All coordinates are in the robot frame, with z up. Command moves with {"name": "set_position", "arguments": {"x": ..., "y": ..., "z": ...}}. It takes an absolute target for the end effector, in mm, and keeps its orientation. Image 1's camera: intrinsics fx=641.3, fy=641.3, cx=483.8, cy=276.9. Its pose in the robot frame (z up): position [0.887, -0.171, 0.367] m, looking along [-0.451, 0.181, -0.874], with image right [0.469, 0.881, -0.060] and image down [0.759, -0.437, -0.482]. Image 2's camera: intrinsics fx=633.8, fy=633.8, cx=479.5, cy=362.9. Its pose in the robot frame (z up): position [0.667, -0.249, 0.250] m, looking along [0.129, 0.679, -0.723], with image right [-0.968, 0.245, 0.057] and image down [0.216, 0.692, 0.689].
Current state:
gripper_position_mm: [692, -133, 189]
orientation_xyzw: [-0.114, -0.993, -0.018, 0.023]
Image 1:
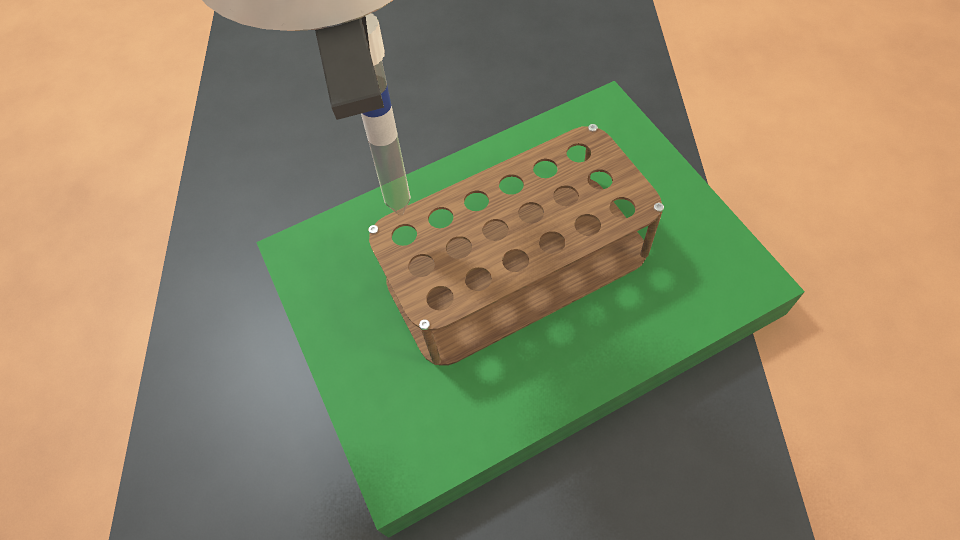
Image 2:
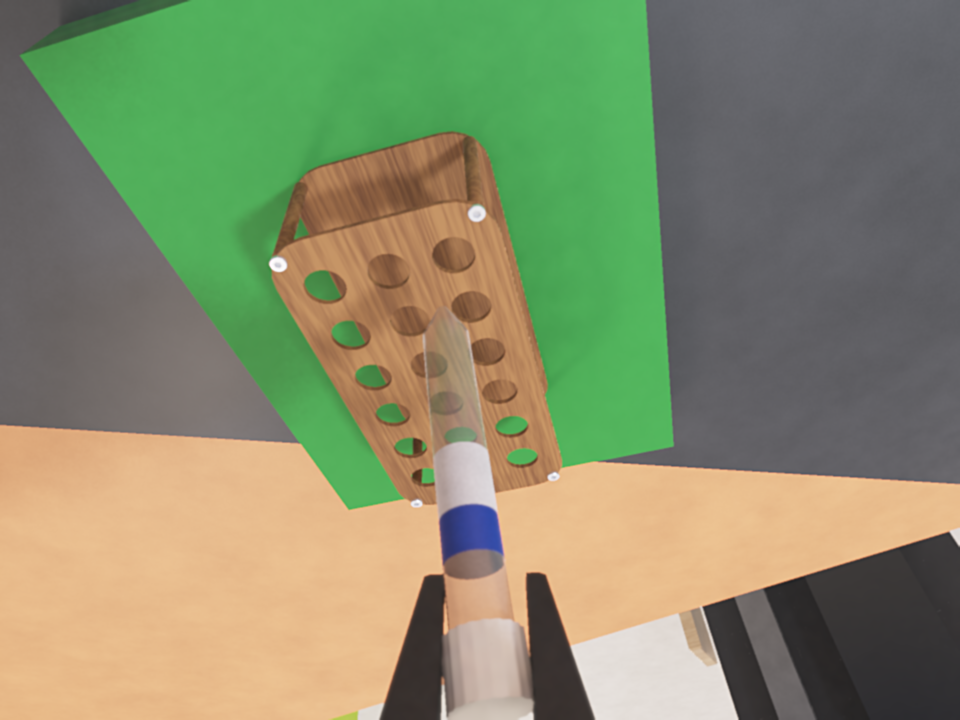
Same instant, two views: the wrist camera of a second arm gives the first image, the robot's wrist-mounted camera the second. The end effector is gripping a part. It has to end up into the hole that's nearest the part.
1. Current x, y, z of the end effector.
[692, -133, 189]
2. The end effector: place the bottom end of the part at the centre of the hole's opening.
{"name": "set_position", "arguments": {"x": 688, "y": -134, "z": 164}}
